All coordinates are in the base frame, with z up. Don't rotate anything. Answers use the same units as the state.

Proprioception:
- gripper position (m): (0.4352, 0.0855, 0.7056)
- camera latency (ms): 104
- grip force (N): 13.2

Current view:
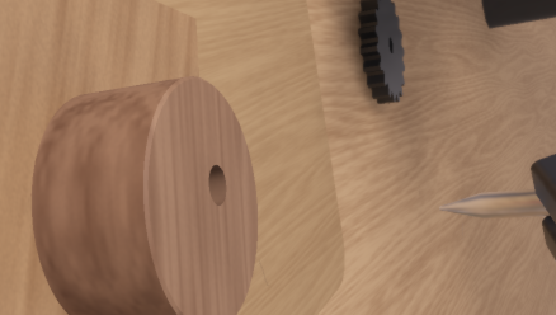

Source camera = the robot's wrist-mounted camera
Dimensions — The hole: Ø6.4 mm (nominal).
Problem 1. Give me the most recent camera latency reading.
104 ms
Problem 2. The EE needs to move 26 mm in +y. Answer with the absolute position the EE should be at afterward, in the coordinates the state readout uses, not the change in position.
(0.4352, 0.1115, 0.7056)
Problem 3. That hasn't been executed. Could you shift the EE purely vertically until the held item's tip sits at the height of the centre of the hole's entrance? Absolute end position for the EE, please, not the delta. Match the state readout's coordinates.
(0.4352, 0.0855, 0.6752)
